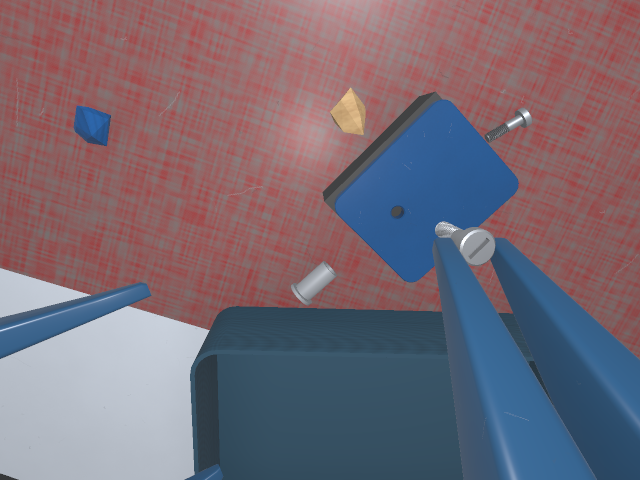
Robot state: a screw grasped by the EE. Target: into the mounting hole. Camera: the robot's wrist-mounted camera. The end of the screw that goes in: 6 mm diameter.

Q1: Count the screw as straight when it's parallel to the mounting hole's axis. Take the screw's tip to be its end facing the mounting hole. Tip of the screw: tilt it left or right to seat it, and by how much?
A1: Right by 7°
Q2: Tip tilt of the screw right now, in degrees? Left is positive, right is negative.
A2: +7°
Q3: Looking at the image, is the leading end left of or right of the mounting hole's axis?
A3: Right
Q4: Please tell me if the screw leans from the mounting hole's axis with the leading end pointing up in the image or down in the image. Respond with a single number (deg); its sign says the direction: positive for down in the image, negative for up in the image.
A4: 0
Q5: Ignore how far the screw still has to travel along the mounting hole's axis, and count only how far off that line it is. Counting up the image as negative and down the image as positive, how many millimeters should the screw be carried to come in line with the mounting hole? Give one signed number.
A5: +7 mm
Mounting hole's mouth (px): (397, 212)
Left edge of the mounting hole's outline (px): (391, 212)
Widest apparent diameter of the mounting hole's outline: 13 px
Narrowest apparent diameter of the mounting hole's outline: 12 px
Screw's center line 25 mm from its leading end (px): (477, 247)
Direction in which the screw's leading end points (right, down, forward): [-0.14, -0.24, 0.96]
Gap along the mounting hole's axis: 67 mm
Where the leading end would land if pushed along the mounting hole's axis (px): (402, 198)
